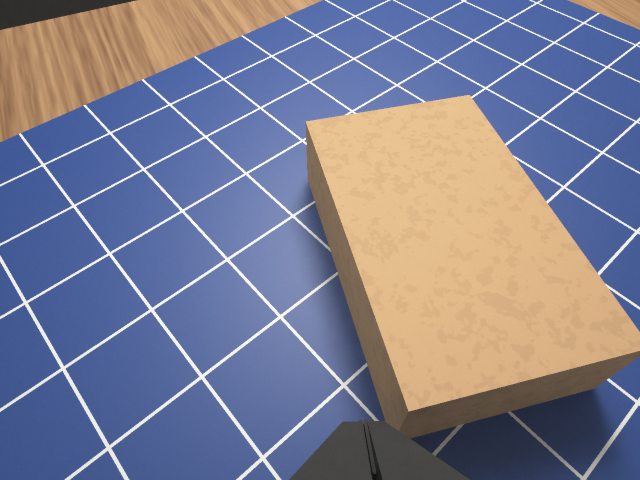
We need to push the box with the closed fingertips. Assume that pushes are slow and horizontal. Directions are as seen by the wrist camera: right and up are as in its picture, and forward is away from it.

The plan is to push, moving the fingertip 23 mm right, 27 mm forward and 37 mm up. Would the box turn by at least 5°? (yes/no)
yes
